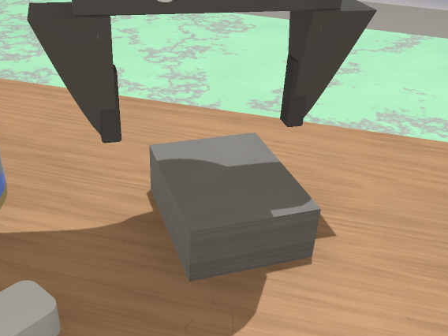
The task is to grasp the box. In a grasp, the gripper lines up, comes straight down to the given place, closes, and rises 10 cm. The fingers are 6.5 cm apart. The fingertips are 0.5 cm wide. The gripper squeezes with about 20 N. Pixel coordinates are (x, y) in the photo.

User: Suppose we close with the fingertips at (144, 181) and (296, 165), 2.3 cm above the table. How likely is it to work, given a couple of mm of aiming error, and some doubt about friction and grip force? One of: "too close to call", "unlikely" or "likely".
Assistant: too close to call
